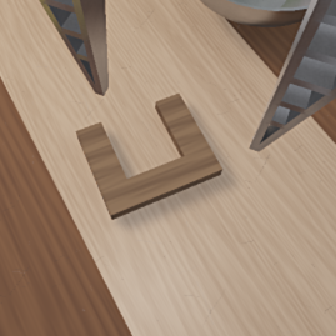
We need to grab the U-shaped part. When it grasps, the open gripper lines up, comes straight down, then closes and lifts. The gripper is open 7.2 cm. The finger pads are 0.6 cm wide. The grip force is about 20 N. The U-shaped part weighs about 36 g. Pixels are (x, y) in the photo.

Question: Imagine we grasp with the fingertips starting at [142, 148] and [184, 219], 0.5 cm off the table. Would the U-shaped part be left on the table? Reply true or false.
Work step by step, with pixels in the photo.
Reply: Way in: clear.
The fingers overlap it by 0.7 cm from their tips.
Width at the pads: 2.4 cm
Once gripped, the pads press on it head-on.
Weight: about 36 g
Center of mass: [150, 159], 2.2 cm horizontally from the middle of where it's gripped
The pads can hold that.
Answer: false
